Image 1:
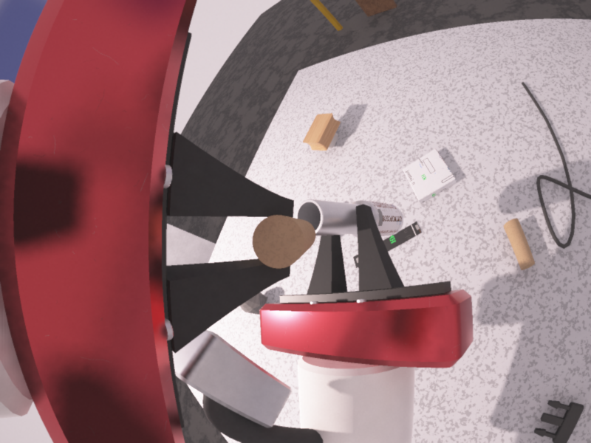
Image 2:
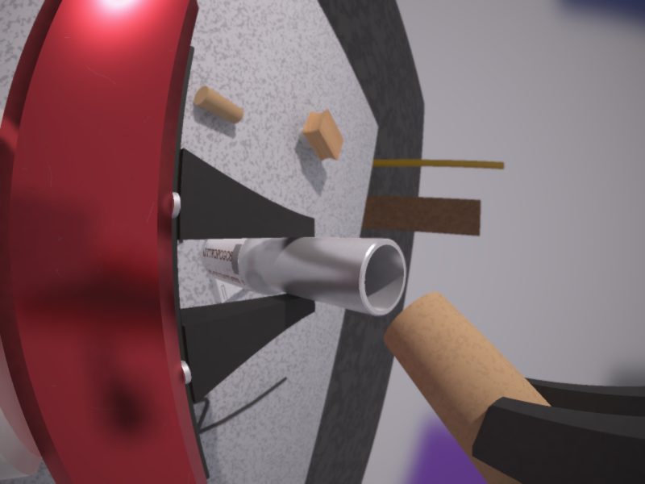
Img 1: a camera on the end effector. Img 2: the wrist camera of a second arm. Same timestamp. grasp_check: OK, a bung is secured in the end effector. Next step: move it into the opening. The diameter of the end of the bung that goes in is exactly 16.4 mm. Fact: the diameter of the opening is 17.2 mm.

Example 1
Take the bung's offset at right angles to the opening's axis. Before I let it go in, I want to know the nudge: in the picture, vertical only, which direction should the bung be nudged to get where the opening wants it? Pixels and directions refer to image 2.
Up
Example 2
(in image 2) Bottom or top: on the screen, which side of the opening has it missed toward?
bottom
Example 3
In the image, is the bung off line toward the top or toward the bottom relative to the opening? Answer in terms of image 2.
Toward the bottom
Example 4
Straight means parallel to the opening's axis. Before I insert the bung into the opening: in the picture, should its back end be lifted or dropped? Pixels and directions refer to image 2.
Lifted
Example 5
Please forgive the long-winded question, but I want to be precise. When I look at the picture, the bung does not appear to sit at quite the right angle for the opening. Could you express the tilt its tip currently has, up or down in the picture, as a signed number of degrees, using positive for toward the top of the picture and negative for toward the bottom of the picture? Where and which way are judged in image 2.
+34°
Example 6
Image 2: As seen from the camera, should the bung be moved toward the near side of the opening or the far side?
far
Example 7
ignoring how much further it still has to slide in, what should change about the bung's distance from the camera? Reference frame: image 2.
make it farther
